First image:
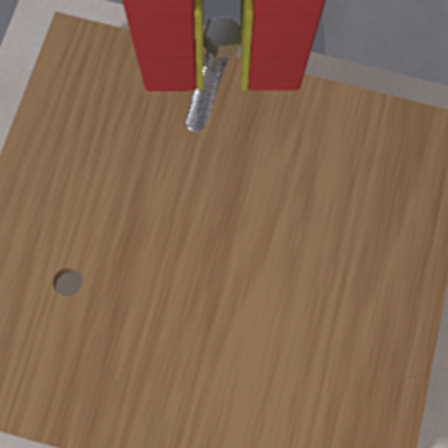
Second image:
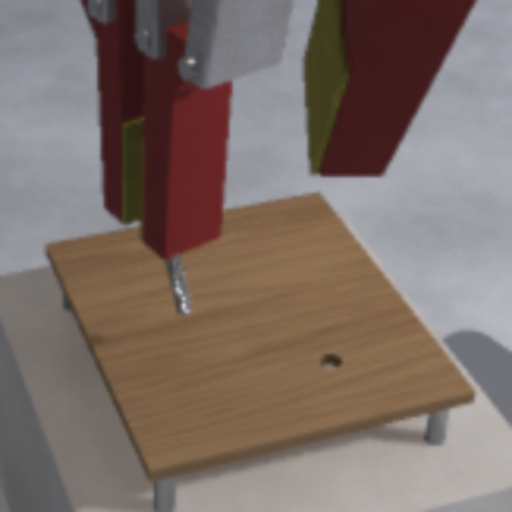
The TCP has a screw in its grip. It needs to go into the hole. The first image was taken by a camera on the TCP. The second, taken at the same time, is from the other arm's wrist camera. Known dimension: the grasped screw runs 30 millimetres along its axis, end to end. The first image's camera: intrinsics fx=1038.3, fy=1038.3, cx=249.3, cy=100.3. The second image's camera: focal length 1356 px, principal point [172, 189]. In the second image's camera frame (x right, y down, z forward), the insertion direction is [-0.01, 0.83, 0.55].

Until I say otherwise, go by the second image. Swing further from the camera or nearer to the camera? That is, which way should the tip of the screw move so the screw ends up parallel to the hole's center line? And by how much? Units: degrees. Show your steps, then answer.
Tip at [184, 310]
10 mm back along its center line: [176, 276]
If it were straight, that would be at [185, 277]
The difference has a component of 1.1 px further from the camera
At about 2.58 px/mm, that's 1.1 / 2.58 = 0.4 mm
Its upper end leans asin(0.4 / 10) = 2° that way, so its tip points nearer to the camera
Answer: Further, 2°
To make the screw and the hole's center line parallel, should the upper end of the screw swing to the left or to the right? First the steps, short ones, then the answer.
Tip at [184, 310]
10 mm back along its center line: [176, 276]
If it were straight, that would be at [185, 277]
The difference has a component of 9.3 px to the left
At about 4.21 px/mm, that's 9.3 / 4.21 = 2.2 mm
Its upper end leans asin(2.2 / 10) = 13° that way, so its tip points to the right
Answer: Right
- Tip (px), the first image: [195, 123]
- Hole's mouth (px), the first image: [67, 281]
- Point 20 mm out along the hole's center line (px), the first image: [52, 253]
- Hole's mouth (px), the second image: [330, 361]
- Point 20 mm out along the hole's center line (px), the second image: [337, 295]
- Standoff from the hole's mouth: 11.9 mm
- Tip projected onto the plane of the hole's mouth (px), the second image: [184, 348]
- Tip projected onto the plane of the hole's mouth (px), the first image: [196, 146]
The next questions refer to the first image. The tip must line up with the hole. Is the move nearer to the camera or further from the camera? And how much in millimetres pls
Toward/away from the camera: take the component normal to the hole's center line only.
Nearer, 20.3 mm
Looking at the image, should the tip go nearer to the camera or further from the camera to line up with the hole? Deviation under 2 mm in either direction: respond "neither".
Nearer
